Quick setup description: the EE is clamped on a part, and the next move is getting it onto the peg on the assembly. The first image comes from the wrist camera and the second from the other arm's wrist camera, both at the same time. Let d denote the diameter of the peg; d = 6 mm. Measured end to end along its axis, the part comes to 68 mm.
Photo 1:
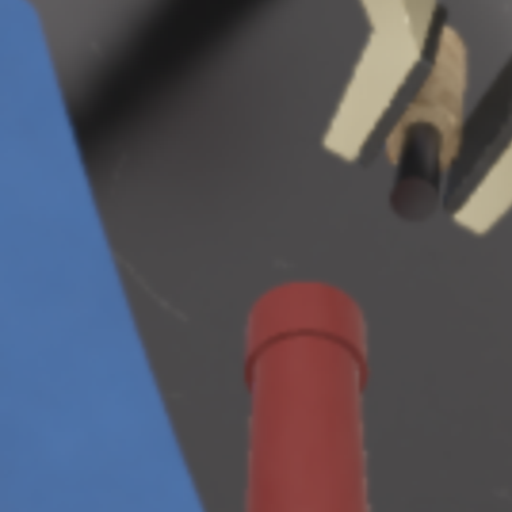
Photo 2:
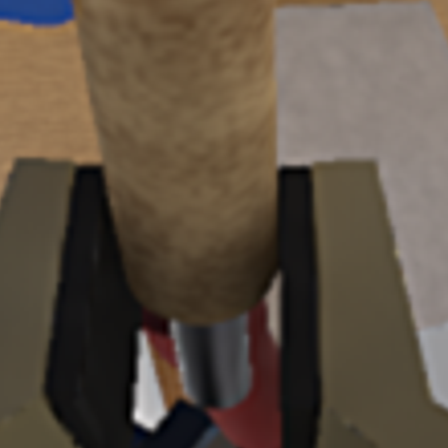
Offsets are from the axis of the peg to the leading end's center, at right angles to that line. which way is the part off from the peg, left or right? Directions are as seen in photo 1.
left
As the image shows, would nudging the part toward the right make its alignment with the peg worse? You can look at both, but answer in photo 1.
No
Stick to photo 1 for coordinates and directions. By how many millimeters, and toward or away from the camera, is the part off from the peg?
15 mm away from the camera.
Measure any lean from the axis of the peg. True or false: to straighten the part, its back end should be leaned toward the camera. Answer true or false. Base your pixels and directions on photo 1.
true
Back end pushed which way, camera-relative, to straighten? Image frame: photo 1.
Toward the camera.
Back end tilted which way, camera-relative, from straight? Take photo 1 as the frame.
Away from the camera.
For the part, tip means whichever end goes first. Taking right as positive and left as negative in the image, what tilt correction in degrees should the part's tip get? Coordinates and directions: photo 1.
10.4°
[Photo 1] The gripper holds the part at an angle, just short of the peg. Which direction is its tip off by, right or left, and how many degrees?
Left, 10.4 degrees
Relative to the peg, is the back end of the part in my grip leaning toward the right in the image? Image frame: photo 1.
Yes
